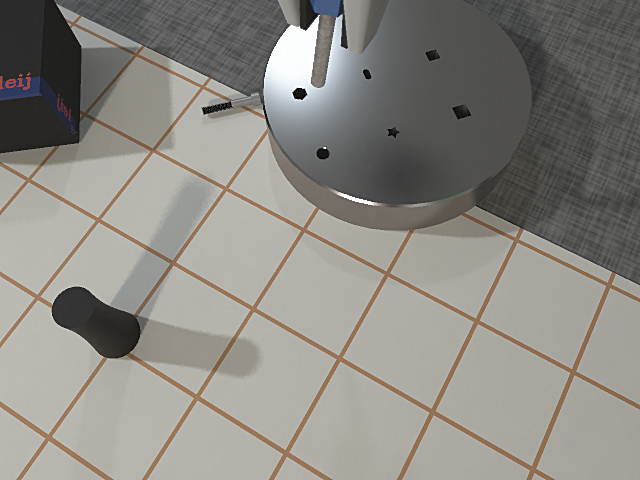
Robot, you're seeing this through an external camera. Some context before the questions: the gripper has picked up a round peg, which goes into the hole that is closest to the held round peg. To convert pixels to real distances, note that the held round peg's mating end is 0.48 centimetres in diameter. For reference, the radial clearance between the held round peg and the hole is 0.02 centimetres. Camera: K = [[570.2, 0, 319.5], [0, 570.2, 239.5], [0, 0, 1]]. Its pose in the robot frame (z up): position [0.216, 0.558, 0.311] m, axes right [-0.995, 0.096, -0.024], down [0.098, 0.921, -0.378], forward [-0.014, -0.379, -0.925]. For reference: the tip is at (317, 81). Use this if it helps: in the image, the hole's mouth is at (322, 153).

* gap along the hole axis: 47.0 mm

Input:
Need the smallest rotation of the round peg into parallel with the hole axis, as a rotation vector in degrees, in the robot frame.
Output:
[-1, 7, 0]
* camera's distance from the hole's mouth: 23.2 cm
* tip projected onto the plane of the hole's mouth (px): (321, 156)
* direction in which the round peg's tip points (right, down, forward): [-0.10, 0.40, 0.91]

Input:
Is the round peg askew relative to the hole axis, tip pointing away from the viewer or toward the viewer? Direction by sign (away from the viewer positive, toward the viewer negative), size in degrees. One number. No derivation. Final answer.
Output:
-1
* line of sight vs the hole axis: 31 degrees

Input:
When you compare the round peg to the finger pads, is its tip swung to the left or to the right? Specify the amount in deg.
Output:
5 degrees left

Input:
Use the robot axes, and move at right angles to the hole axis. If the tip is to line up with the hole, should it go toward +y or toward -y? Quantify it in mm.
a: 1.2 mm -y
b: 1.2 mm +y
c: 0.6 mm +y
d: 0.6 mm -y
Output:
a

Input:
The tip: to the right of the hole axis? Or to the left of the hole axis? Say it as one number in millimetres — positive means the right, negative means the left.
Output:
-0.8

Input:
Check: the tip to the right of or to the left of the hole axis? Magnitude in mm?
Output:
0.8 mm left

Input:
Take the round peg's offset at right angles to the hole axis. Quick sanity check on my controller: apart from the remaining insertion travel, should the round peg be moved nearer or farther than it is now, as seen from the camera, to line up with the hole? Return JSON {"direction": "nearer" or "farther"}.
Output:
{"direction": "farther"}

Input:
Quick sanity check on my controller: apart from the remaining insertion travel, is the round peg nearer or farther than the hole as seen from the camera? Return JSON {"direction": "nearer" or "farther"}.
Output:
{"direction": "nearer"}
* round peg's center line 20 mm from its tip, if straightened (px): (316, 38)

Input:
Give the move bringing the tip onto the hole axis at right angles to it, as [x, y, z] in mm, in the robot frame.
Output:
[-0.8, -1.2, 0.0]

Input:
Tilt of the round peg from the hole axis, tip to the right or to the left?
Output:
left

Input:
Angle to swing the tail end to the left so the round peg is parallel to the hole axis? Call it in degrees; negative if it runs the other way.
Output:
7
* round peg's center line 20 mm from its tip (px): (324, 37)
